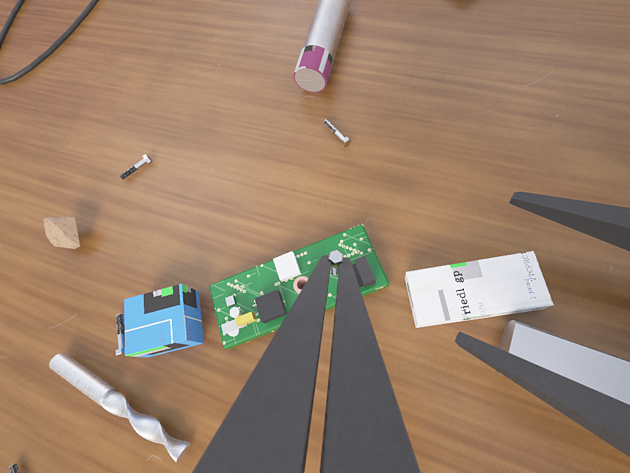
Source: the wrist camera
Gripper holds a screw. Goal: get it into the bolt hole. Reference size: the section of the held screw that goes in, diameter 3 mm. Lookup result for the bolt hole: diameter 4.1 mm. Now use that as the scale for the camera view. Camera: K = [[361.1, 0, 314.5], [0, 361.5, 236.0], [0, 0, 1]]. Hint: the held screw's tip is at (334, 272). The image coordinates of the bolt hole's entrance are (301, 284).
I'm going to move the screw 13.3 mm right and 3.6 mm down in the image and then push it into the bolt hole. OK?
No. That move goes the wrong way. Tilt the screw's upper end 8.9° left, pivoting on its tip. Shift the screw 13.3 mm left and 3.6 mm down in the image. Then slide it straight in.
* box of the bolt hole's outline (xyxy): [296, 279, 307, 289]
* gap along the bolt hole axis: 3.0 mm
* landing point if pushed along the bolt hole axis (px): (335, 274)
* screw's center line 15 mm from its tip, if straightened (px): (328, 260)
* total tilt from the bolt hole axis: 9.0°
